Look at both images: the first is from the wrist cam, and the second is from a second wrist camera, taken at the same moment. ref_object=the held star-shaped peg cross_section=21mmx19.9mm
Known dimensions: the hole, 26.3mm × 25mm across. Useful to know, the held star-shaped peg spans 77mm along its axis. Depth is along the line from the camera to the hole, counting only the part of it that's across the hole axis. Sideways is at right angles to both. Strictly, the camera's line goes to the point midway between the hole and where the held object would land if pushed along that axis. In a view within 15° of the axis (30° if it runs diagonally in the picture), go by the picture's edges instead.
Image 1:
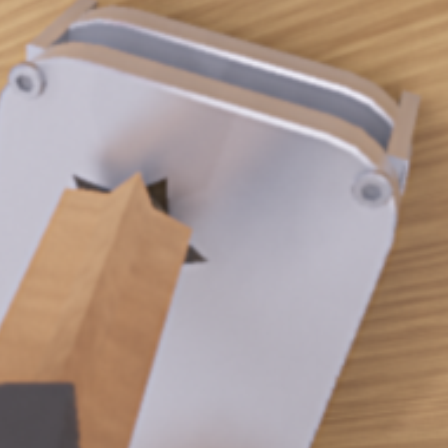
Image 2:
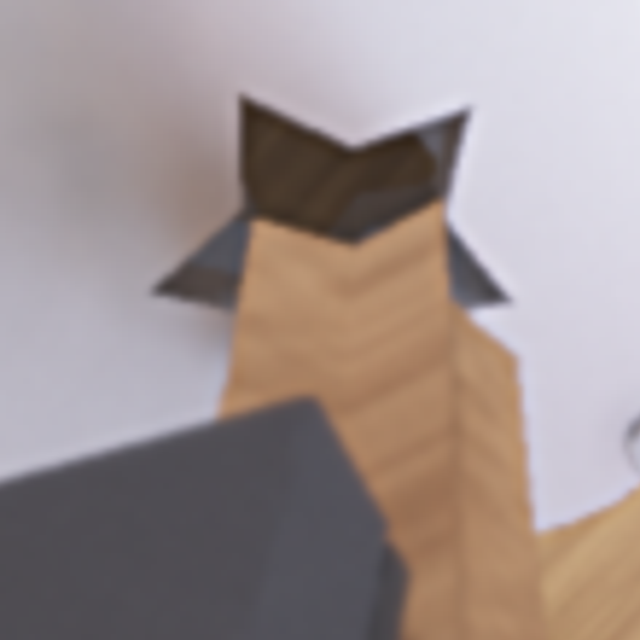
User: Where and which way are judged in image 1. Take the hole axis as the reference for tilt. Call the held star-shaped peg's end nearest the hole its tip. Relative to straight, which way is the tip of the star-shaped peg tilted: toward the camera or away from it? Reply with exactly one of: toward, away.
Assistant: toward

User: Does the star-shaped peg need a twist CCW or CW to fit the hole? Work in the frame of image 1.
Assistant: It needs a 12.5° twist CW.

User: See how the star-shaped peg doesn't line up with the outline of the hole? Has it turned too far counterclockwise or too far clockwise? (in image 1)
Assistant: counterclockwise

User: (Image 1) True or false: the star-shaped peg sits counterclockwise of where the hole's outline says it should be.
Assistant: True.

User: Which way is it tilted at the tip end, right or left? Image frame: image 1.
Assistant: left

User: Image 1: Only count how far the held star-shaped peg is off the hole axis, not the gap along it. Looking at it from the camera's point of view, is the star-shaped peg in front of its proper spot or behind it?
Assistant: front

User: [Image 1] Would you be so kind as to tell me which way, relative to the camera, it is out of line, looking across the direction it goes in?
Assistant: Toward the camera
